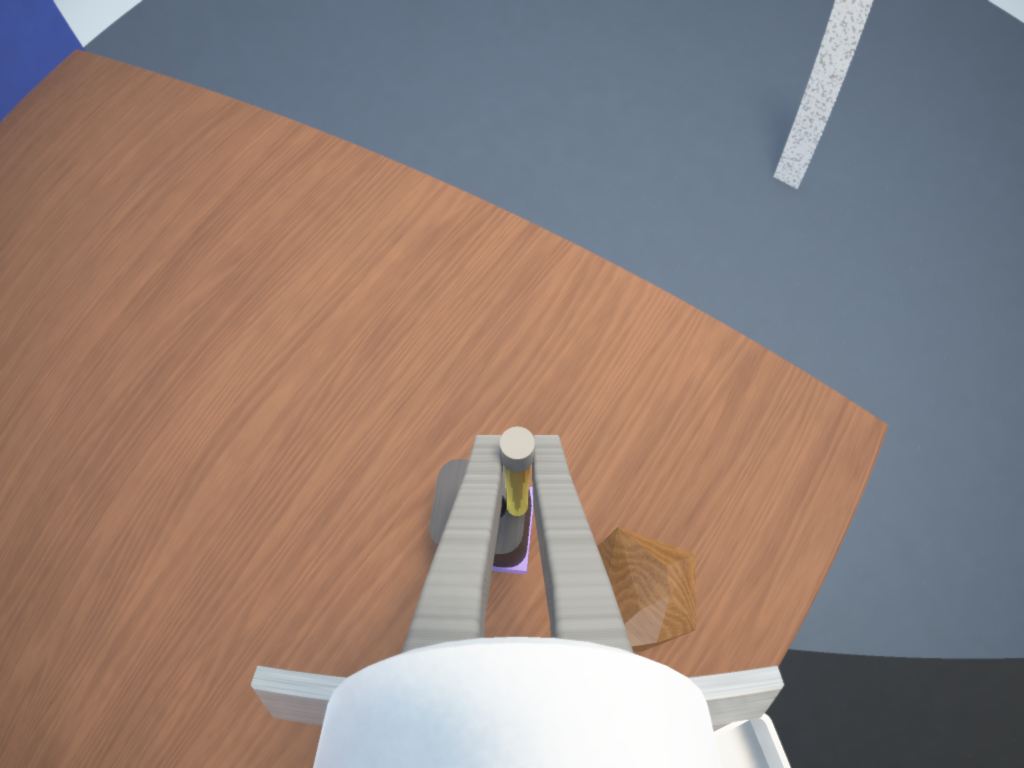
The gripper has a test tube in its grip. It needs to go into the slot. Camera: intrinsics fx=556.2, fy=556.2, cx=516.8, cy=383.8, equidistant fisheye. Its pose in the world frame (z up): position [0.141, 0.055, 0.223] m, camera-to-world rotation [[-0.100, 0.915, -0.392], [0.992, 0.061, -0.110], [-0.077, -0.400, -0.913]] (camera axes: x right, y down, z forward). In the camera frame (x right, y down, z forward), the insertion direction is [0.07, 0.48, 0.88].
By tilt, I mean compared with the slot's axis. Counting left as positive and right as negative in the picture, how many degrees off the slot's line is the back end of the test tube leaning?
-3°
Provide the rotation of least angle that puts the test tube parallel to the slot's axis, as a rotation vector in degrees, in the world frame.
[4, 0, 0]
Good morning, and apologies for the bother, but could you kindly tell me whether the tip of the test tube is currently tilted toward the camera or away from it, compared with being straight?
Away
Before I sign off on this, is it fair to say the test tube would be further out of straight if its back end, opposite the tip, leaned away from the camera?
No
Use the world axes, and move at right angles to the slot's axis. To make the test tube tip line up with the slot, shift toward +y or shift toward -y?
-y
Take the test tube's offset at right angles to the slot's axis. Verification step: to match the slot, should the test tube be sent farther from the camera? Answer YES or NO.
YES
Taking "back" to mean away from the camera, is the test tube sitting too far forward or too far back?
too far forward
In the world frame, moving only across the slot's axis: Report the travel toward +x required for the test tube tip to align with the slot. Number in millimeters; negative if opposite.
0.5
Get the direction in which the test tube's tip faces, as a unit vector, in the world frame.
[0.08, -0.07, -0.99]
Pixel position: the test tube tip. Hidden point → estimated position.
x=517, y=506
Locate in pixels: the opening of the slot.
x=492, y=506
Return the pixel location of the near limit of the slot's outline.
x=496, y=518
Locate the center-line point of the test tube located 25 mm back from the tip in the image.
x=517, y=489
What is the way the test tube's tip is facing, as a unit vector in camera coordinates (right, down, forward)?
[0.00, 0.46, 0.89]
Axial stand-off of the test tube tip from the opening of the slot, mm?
0.4 mm
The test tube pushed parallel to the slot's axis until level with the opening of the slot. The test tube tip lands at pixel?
x=517, y=507
